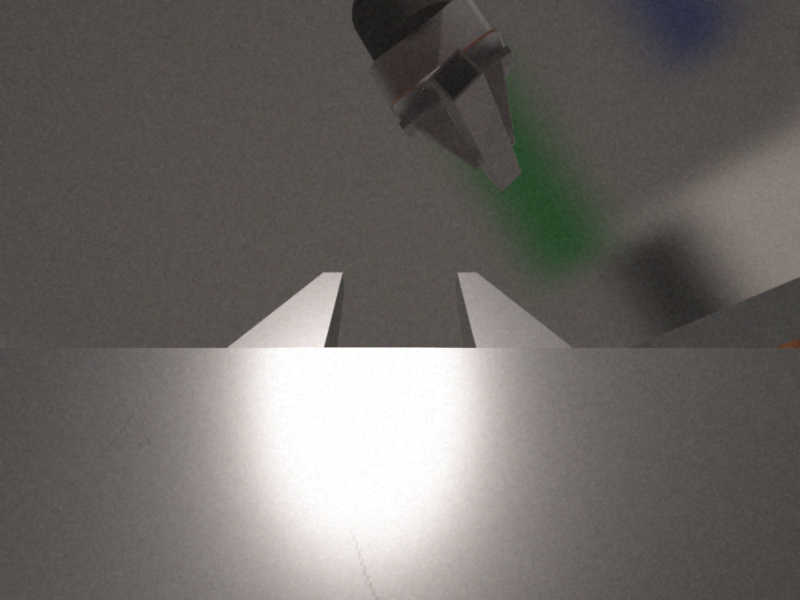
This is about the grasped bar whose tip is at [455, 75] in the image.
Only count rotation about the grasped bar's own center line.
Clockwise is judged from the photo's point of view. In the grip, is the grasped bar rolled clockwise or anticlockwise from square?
anticlockwise

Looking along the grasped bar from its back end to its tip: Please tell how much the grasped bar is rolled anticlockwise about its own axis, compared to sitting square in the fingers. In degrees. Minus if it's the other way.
-11

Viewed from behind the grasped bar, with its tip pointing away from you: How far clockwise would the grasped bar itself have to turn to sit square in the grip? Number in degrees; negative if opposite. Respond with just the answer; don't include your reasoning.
-11
